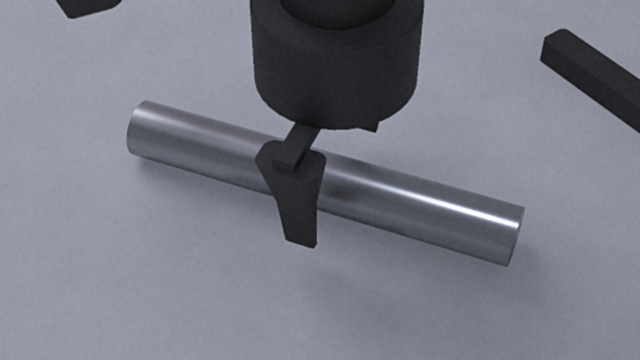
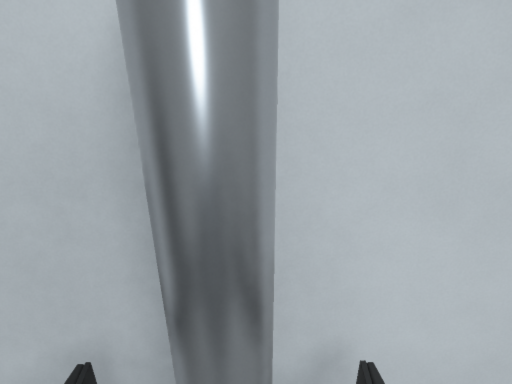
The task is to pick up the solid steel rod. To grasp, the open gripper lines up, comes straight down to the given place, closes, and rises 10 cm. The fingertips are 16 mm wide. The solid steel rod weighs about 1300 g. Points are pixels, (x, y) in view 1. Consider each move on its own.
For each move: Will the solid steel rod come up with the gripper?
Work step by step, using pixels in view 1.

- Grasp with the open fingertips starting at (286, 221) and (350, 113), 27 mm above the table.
Way in: clear.
The fingers overlap it by 5 mm from their tips.
They meet a corner or a slope.
That's too steep for friction to hold.
Answer: No.

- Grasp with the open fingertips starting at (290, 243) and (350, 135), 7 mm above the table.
Way in: clear.
The fingers overlap it by 25 mm from their tips.
Width at the pads: 31 mm
Once gripped, the pads press on it head-on.
Weight: about 1300 g
Center of mass: (318, 179), 1 mm horizontally from the middle of where it's gripped
The pads can hold that.
Answer: Yes.
